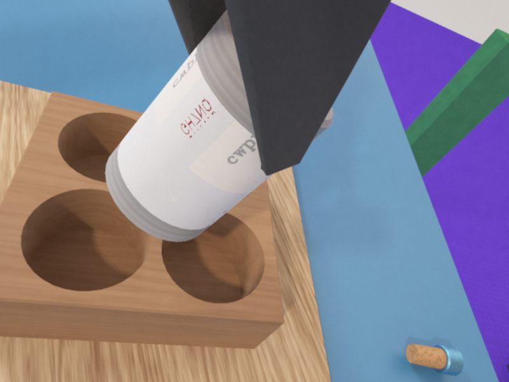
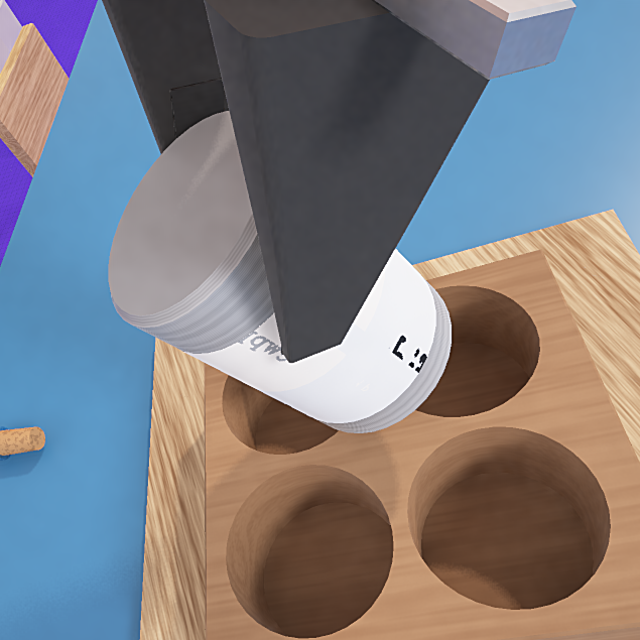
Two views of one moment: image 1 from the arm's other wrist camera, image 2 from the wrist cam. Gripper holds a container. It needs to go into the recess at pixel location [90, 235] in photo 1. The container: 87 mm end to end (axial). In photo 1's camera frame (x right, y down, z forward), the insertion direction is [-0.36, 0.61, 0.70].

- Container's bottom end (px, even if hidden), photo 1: (159, 192)
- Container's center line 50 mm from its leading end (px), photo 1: (223, 127)
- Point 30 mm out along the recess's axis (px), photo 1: (94, 199)
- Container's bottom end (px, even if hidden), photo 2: (373, 353)
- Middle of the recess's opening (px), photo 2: (453, 347)
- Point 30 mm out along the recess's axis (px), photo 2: (447, 297)
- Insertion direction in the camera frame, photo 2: [0.32, 0.50, 0.80]
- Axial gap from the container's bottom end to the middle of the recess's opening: 26.8 mm
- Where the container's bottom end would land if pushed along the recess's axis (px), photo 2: (386, 393)
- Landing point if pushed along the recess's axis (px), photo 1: (150, 222)
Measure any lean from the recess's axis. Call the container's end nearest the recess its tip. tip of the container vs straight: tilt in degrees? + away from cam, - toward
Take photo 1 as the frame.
-4°
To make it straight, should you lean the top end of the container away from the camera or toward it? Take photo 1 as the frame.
toward
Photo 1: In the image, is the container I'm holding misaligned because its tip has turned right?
No
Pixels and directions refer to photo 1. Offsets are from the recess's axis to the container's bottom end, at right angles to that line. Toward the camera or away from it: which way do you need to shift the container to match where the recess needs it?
Toward
